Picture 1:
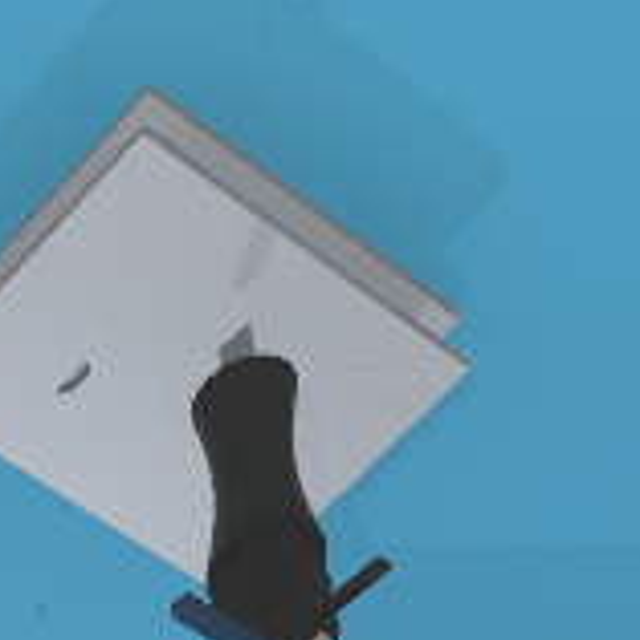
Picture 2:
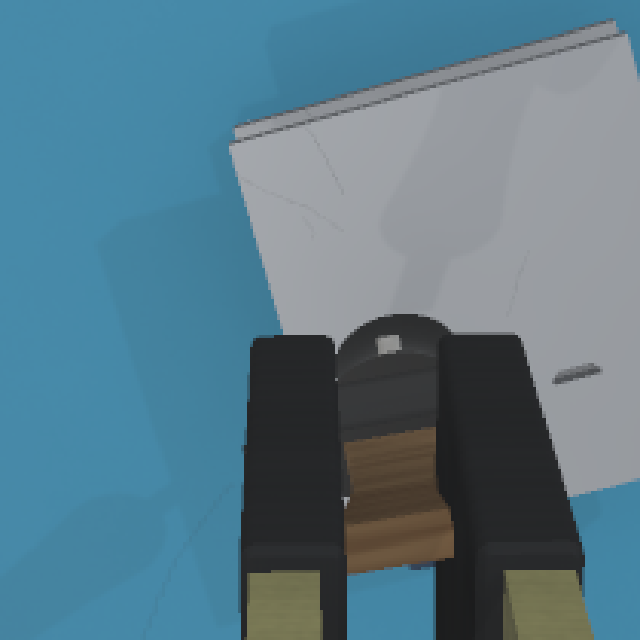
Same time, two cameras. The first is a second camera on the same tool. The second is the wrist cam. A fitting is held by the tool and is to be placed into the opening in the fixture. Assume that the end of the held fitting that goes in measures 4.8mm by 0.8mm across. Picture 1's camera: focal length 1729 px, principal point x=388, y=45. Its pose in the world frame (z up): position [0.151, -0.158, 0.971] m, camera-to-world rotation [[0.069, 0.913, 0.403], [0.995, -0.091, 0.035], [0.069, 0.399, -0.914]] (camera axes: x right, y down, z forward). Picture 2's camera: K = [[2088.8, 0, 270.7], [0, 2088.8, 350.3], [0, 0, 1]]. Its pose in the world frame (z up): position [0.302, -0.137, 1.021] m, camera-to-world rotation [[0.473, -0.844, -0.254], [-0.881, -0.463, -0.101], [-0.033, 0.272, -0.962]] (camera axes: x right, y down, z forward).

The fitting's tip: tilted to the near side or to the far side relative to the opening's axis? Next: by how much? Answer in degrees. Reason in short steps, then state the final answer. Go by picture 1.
Tip at x=236, y=337
30 mm back along its center line: x=261, y=534
If it were straight, that would be at x=232, y=516
The difference has a component of 17.8 px to the far side
At about 8.71 px/mm, that's 17.8 / 8.71 = 2.0 mm
Its tail end leans asin(2.0 / 30) = 4° that way, so its tip points to the near side
Answer: 4° to the near side
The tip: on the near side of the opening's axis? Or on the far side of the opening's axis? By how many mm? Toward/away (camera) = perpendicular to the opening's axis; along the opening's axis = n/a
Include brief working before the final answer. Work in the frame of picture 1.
Picture 1: tip at x=236, y=337, opening at x=75, y=379
Picture 2: tip at x=398, y=344, opening at x=576, y=372
Let g be the gap along the axis, d the offset away from picture 1's camera, and s the offset to the right in picture 1
s ≈ 16.9 mm
In picture 1 it looks -6.7 mm out along the axis: 0.57 g + 0.82 d - 0.06 s = -6.7
In picture 2 it looks -16.1 mm across the axis (right is positive): 0.88 d - 0.47 s = -16.1
Solving: g = 3.4 mm, d = -9.3 mm
Answer: 9.3 mm to the near side
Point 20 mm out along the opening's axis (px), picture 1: x=56, y=493
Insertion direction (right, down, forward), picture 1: [-0.07, -0.40, 0.91]
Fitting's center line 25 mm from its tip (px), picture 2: x=397, y=387
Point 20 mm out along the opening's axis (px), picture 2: x=598, y=431
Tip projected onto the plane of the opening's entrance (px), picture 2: x=397, y=336
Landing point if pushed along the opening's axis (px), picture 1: x=237, y=320
